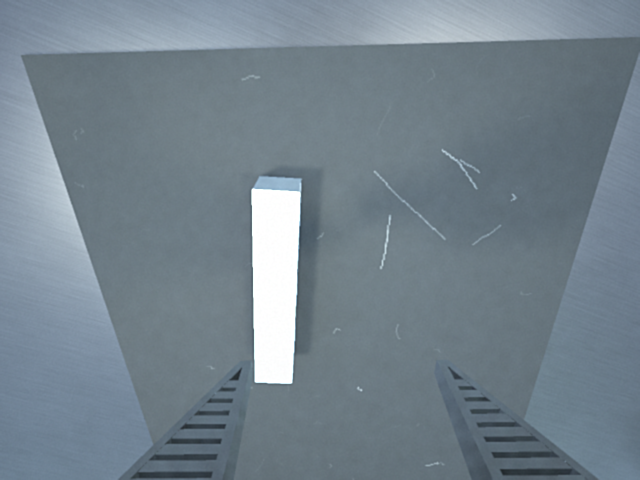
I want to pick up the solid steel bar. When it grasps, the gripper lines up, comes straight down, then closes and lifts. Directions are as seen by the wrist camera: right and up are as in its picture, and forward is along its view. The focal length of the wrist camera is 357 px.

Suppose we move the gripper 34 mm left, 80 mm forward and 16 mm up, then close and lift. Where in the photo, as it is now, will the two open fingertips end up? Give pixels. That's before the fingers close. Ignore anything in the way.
[220, 290] and [332, 289]

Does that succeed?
Yes

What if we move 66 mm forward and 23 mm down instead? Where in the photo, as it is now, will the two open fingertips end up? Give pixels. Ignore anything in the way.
[275, 367] and [395, 366]

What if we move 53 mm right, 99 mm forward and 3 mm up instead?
[366, 306] and [468, 306]

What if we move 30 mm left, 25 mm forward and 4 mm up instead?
[192, 335] and [345, 334]
